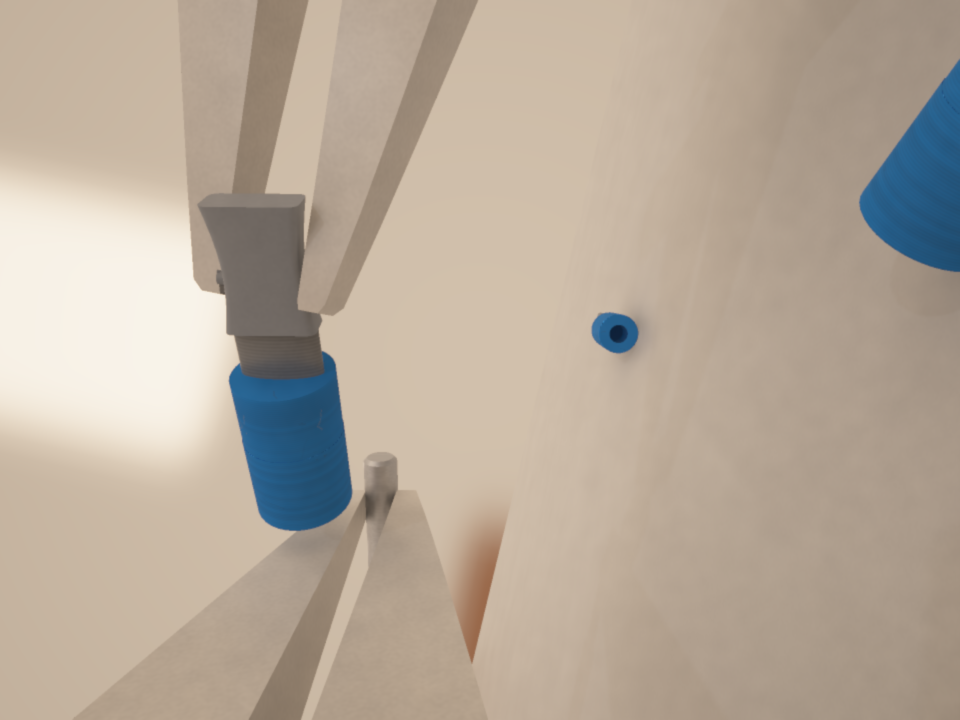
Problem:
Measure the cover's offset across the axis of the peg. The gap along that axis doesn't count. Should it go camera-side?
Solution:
No.

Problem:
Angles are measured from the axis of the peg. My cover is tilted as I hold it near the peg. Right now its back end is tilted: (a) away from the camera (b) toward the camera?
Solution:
b

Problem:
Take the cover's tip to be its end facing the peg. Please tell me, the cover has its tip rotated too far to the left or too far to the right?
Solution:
Too far to the right.

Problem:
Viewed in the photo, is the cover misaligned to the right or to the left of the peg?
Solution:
Left

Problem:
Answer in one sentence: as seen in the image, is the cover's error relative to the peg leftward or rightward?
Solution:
Its error is leftward.
